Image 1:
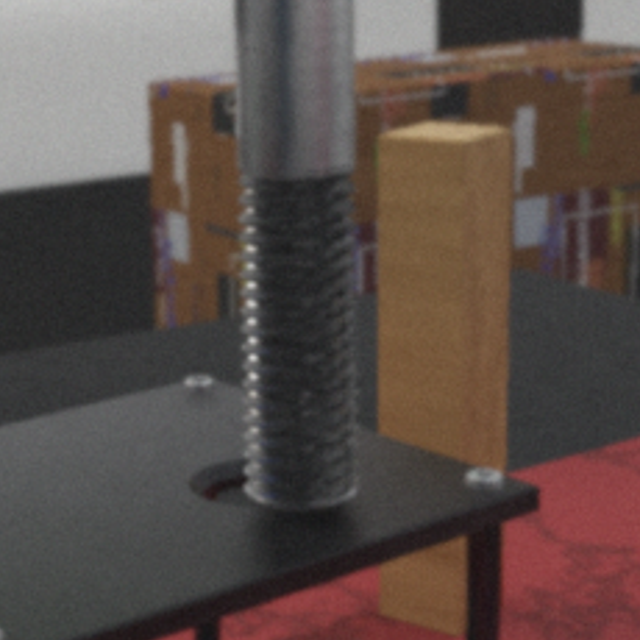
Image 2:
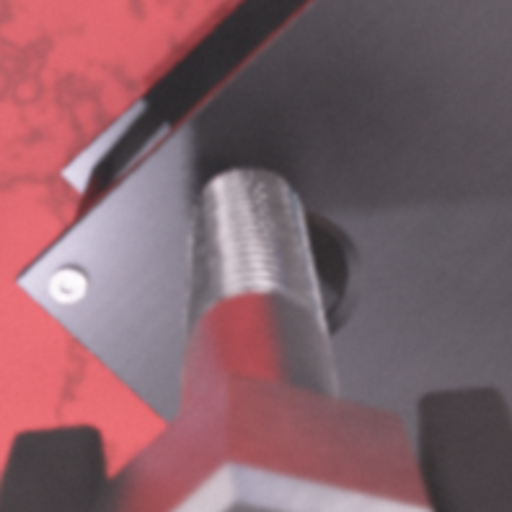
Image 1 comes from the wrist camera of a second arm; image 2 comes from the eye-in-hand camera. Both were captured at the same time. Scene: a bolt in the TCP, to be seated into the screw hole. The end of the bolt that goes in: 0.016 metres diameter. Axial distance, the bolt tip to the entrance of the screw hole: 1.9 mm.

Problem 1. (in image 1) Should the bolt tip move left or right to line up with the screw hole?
Left
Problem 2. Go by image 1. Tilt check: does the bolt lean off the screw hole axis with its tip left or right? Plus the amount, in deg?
0°
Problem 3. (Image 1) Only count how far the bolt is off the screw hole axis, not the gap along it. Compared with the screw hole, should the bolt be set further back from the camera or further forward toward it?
Further back
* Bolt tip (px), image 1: (301, 493)
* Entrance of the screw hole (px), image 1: (260, 481)
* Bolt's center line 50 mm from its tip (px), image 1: (296, 138)
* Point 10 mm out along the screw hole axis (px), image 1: (258, 416)
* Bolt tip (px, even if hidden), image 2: (247, 219)
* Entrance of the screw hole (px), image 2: (291, 280)
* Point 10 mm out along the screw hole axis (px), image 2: (296, 306)
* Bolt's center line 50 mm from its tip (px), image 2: (258, 375)
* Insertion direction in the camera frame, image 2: [-0.09, -0.18, 0.98]
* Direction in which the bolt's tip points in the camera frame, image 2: [-0.09, -0.18, 0.98]
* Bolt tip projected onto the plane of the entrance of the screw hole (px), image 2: (247, 214)
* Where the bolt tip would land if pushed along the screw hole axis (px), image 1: (302, 506)
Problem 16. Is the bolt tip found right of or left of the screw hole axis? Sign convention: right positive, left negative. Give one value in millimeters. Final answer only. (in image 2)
-5.3
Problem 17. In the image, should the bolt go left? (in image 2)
No
